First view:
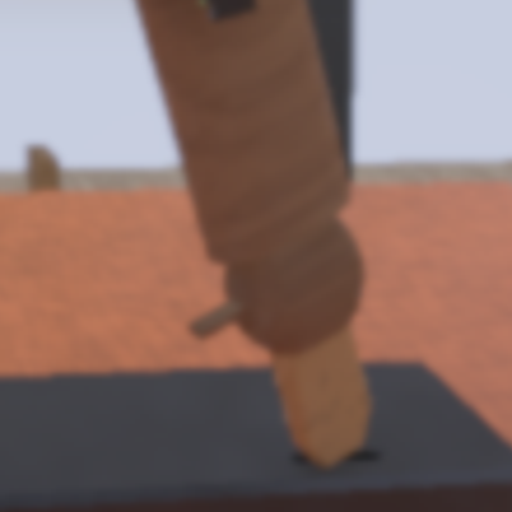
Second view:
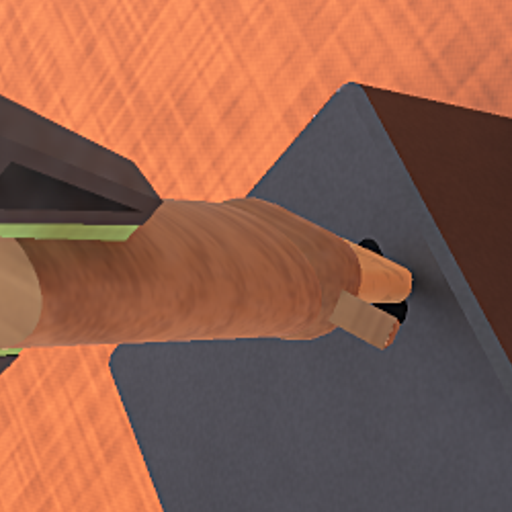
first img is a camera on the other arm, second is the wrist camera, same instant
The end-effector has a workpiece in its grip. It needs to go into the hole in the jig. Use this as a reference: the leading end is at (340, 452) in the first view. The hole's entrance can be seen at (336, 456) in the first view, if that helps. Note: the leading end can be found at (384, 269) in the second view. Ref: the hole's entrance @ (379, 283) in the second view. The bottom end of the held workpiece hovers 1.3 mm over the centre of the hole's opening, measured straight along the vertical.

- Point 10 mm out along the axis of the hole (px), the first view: (338, 381)
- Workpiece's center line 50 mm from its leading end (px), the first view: (244, 85)
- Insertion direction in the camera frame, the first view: [-0.02, 0.97, 0.26]
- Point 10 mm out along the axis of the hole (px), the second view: (314, 273)
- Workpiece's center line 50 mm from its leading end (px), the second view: (133, 266)
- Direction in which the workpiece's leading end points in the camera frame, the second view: [0.65, -0.02, 0.76]
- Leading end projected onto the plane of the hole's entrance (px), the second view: (392, 271)
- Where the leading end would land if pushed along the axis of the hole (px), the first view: (340, 462)

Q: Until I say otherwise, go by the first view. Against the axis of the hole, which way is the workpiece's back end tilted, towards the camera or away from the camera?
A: Towards

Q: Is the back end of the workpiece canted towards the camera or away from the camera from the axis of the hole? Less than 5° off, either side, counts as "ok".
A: Towards

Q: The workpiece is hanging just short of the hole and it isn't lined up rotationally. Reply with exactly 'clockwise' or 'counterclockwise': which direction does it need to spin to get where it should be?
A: clockwise

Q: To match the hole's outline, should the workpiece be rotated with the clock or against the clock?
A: with

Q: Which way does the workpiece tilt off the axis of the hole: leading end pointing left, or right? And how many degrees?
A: Right, 14°

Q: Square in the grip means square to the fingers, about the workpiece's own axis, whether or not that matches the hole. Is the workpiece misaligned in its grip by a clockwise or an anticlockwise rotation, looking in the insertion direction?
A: Anticlockwise

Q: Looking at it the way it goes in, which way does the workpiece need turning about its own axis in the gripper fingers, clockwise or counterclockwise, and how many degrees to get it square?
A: 24° clockwise

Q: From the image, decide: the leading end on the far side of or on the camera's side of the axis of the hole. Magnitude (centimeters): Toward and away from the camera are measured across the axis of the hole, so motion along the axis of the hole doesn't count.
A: Camera's side, 0.23 cm

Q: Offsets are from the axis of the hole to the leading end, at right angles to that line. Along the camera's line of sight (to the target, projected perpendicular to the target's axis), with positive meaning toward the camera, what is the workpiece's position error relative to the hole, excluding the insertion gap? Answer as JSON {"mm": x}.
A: {"mm": 2.3}

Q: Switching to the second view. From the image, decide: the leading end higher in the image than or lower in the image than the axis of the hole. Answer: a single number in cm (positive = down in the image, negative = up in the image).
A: -0.16

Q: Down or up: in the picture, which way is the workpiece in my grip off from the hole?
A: up

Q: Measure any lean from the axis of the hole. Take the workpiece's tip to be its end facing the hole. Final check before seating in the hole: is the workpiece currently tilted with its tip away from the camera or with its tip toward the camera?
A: It is tilted with its tip 20° away from the camera.

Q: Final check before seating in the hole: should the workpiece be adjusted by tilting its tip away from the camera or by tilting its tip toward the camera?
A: It should be adjusted by tilting its tip 20° toward the camera.
